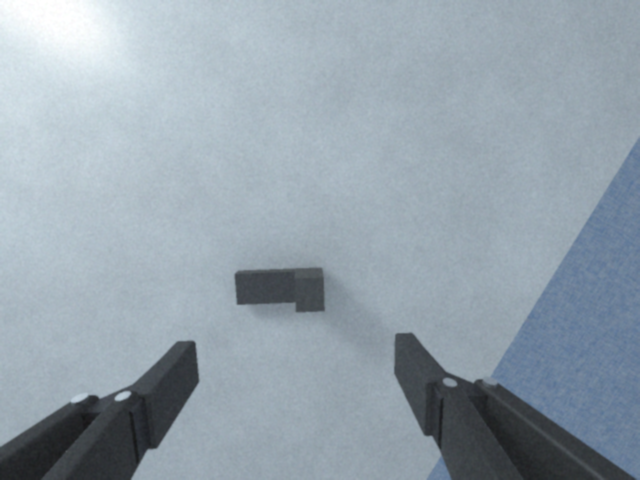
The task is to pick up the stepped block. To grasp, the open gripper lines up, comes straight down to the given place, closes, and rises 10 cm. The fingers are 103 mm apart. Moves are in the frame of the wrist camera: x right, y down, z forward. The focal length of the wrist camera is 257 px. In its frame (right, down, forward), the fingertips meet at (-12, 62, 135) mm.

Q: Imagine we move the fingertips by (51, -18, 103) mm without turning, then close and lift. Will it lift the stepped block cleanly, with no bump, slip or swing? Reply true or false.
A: false

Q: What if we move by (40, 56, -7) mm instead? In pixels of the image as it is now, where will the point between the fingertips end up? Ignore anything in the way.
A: (375, 477)

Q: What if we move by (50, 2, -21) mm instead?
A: (405, 385)

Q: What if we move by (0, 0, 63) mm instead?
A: (304, 320)

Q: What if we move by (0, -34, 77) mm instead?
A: (305, 274)
